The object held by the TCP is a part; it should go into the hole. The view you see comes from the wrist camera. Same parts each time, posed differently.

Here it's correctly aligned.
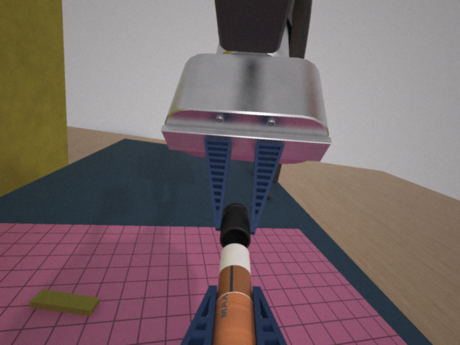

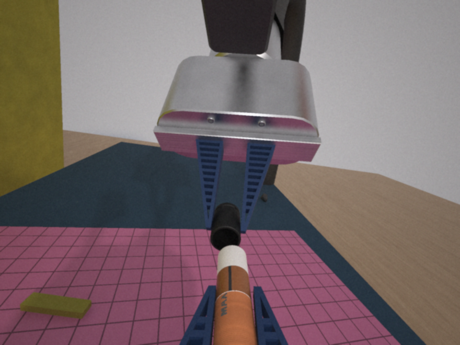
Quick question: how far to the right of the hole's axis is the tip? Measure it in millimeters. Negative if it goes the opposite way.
+3.8

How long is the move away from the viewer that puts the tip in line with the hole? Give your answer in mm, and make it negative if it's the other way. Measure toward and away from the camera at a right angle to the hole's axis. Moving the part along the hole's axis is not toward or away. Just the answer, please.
-1.6

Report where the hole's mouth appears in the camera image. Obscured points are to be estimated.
(225,239)

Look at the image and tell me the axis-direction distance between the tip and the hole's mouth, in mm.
11.4
